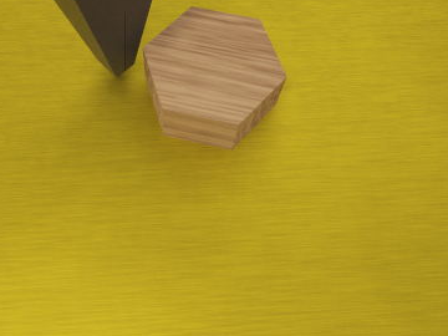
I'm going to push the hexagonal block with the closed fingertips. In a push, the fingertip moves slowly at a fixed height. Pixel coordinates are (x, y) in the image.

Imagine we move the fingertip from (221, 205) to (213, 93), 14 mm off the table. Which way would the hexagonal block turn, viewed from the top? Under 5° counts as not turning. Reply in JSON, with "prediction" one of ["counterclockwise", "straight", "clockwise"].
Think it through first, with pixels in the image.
In the image, it goes mostly up.
The center of mass is at (211, 77).
The push's line passes through the center of mass.
Pushing up, through the center of mass, slides it with almost no turn.
Answer: {"prediction": "straight"}
